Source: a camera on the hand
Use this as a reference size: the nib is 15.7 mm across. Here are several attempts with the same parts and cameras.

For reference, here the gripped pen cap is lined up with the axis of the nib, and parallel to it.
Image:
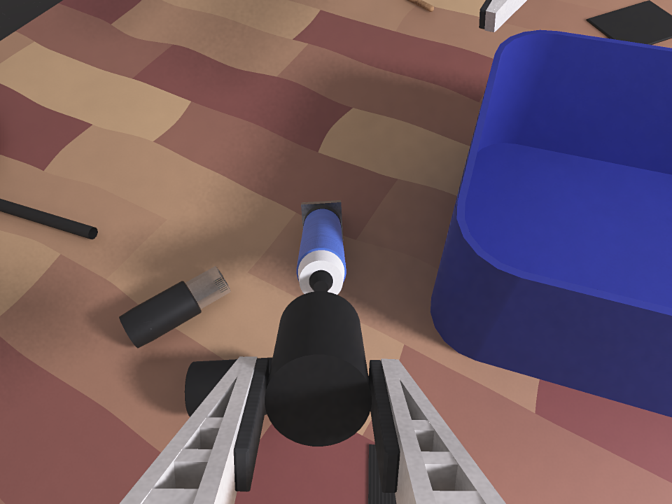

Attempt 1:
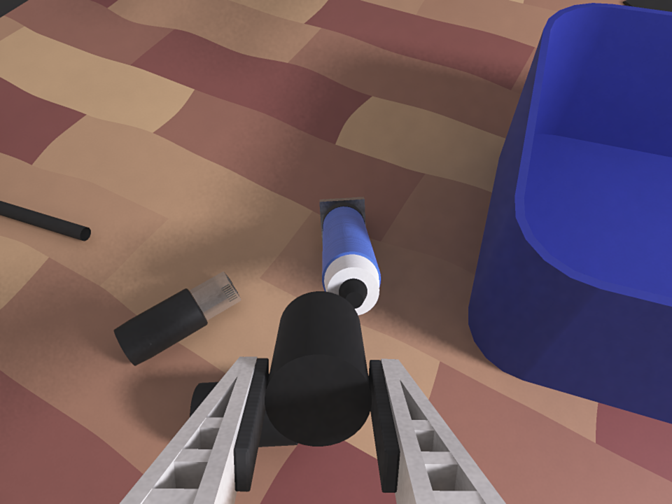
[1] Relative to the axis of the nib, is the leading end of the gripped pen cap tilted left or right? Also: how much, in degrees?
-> 0.0°
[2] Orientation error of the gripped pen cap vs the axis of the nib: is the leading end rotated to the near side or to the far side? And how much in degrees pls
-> 0.0°
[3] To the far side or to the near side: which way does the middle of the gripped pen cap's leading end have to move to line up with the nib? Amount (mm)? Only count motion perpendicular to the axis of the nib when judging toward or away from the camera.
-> 6 mm to the near side
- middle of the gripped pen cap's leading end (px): (320, 328)
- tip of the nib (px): (354, 300)
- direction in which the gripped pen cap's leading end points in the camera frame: [-0.02, -0.30, 0.95]
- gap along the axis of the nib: 3 mm

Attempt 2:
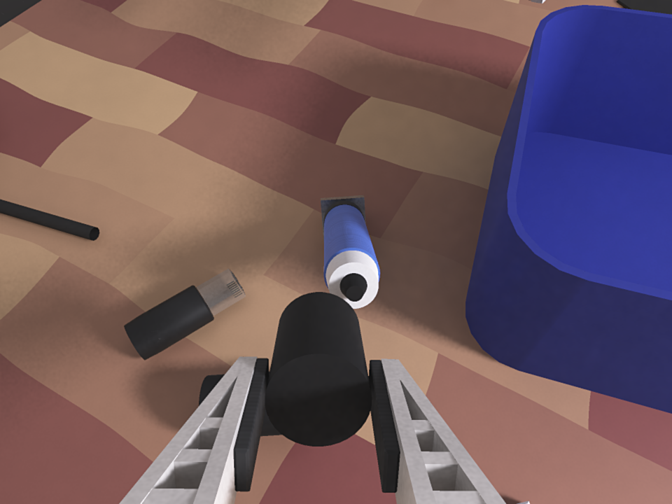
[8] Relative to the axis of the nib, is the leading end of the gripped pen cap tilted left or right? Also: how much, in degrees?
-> 0.6° left
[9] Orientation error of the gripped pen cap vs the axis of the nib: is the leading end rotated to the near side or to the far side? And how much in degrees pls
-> 0.8° to the far side
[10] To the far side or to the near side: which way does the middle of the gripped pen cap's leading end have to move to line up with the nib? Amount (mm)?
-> 5 mm to the near side
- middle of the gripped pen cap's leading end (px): (319, 329)
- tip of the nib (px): (354, 293)
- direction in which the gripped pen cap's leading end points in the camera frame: [-0.03, -0.29, 0.96]
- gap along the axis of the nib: 10 mm

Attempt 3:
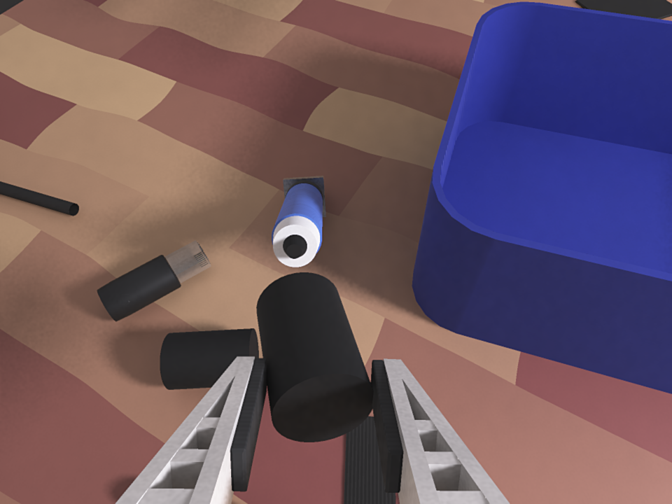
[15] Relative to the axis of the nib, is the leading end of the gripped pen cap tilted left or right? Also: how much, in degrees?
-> 14.7° left
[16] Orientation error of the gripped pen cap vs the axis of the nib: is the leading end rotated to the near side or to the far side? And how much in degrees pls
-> 15.7° to the near side
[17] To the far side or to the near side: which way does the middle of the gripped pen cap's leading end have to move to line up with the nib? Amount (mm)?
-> 4 mm to the near side
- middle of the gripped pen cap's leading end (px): (298, 304)
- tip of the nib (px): (294, 251)
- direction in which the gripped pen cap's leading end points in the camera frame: [-0.22, -0.57, 0.79]
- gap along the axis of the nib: 31 mm

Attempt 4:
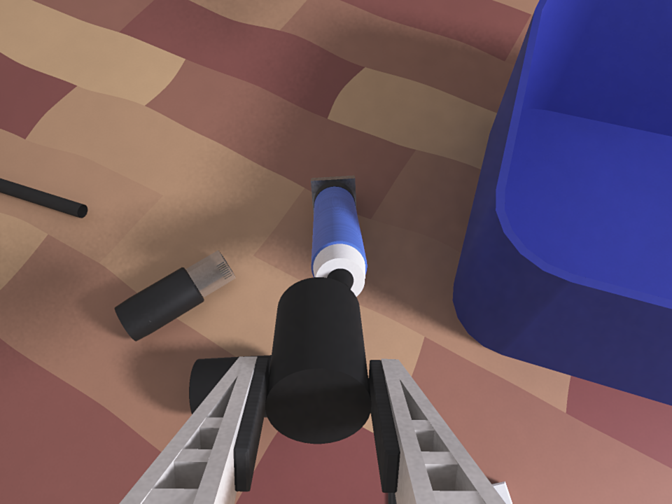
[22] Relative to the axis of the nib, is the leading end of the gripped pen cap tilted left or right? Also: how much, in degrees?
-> 0.1° left
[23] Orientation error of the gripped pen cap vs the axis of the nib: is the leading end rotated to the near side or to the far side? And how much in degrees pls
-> 6.5° to the near side
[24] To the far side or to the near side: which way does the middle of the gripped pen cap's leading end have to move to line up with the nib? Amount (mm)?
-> 0 mm
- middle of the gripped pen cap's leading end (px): (318, 311)
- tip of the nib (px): (340, 290)
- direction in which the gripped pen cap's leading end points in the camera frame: [-0.03, -0.50, 0.87]
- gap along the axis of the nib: 11 mm

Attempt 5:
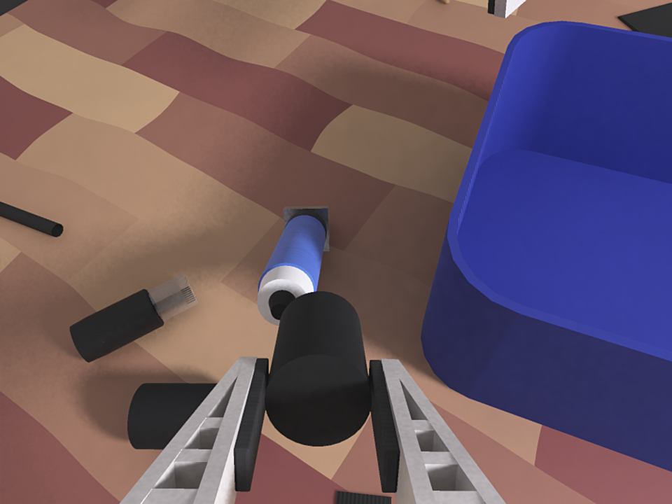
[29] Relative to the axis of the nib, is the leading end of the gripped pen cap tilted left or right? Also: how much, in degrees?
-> 2.7° left
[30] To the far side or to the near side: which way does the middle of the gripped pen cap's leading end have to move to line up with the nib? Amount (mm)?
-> 0 mm
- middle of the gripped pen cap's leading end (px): (320, 328)
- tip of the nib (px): (279, 312)
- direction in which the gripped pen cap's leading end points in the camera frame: [-0.02, -0.30, 0.95]
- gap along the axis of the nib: 3 mm

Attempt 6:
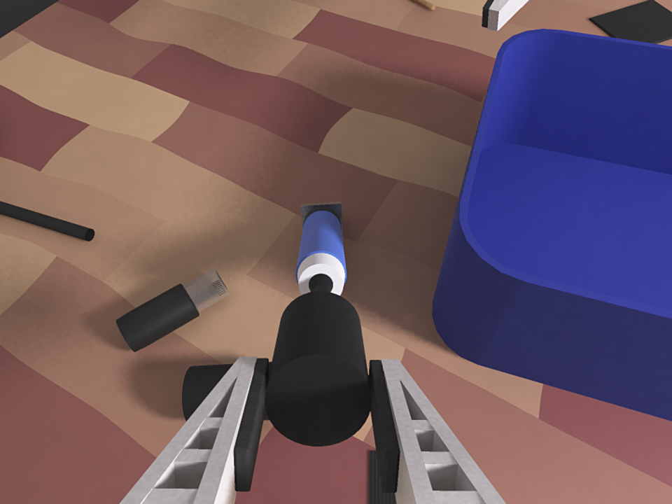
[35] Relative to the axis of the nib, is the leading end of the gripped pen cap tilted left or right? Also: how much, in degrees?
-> 0.2° right
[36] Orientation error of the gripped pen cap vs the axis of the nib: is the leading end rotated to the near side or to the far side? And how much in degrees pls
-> 0.1° to the near side
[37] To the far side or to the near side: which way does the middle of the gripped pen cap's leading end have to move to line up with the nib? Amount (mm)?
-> 0 mm
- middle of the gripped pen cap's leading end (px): (320, 328)
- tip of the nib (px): (320, 291)
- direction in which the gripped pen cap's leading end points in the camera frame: [-0.02, -0.30, 0.95]
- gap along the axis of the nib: 25 mm

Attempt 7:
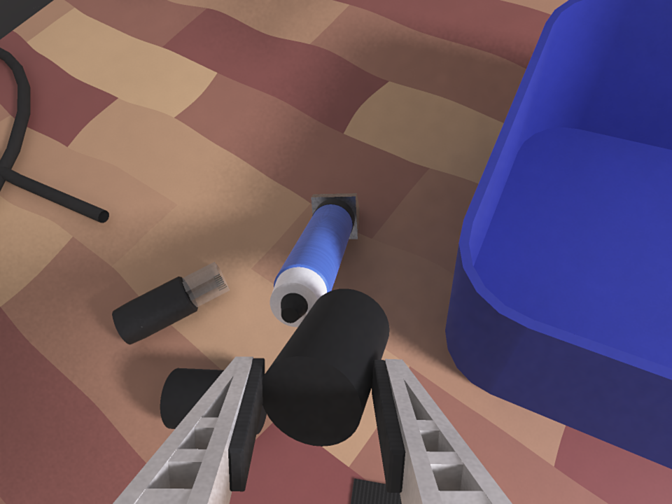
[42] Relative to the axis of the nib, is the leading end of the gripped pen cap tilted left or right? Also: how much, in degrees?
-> 7.5° right
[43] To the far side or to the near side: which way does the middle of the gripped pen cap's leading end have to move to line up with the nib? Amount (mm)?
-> 6 mm to the far side
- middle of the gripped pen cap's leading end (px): (349, 325)
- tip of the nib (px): (289, 315)
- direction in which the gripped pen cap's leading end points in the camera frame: [0.27, -0.34, 0.90]
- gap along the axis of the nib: 5 mm
